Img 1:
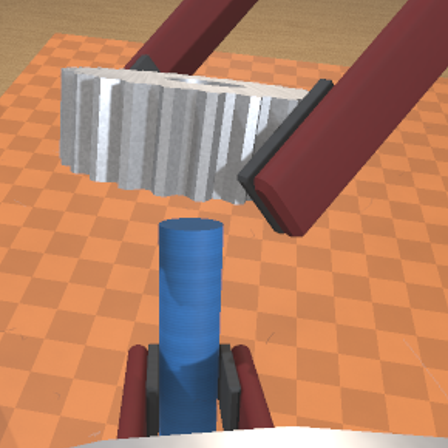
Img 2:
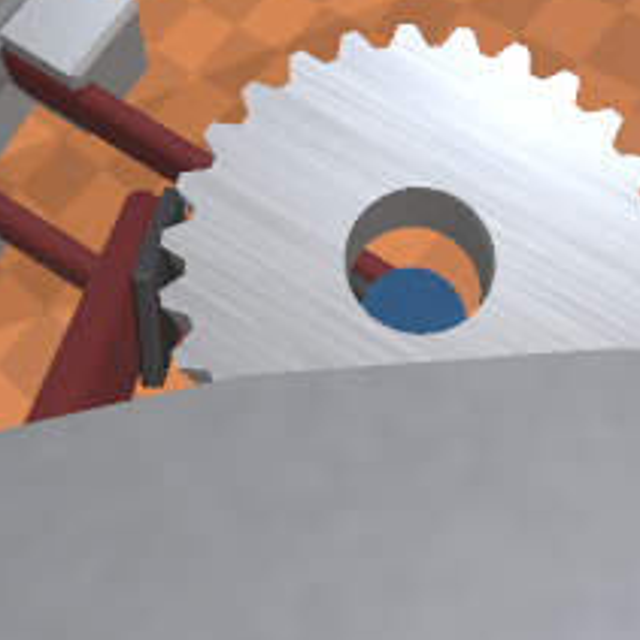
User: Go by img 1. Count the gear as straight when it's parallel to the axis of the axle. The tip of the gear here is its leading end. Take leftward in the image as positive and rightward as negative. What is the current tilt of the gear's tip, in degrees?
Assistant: 6°
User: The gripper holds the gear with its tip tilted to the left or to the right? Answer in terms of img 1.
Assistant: The tip is tilted to the left.
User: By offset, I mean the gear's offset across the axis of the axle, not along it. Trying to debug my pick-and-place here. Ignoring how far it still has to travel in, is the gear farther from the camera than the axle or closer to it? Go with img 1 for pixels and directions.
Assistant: Closer
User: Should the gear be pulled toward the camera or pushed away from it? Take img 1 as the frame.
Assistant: pushed
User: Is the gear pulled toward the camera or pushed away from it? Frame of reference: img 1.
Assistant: pulled
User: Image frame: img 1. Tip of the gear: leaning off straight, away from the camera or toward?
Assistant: Away
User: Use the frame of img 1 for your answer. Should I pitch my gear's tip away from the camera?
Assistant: No.
